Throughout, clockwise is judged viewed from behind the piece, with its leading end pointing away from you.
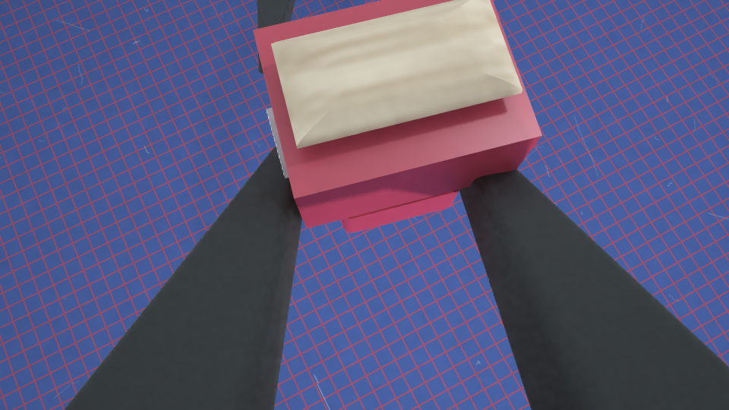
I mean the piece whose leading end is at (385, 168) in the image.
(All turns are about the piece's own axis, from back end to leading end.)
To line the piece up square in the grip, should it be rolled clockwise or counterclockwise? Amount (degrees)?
Clockwise, 13.4 degrees
